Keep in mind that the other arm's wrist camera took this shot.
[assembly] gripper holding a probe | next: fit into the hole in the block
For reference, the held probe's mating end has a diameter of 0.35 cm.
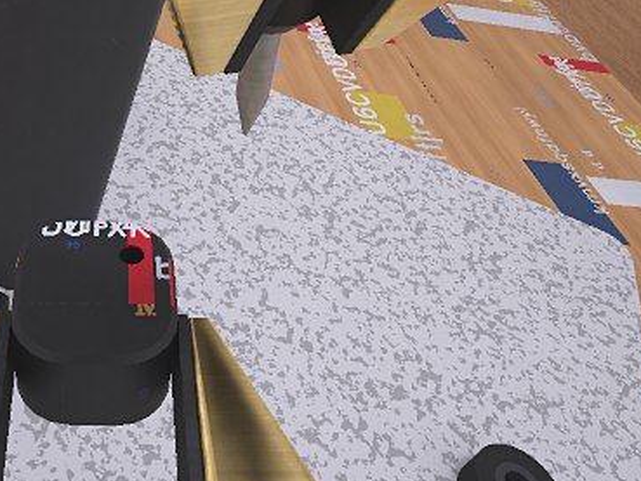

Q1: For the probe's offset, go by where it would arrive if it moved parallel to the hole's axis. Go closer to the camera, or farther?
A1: Farther.
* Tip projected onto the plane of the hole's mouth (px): [209, 332]
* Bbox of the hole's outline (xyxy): [118, 245, 144, 264]
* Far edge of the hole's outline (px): [133, 245]
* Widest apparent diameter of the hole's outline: 26 px
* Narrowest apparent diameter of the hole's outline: 19 px
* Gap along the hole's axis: 35 mm
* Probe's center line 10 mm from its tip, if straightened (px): [259, 56]
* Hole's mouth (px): [131, 254]
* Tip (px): [245, 134]
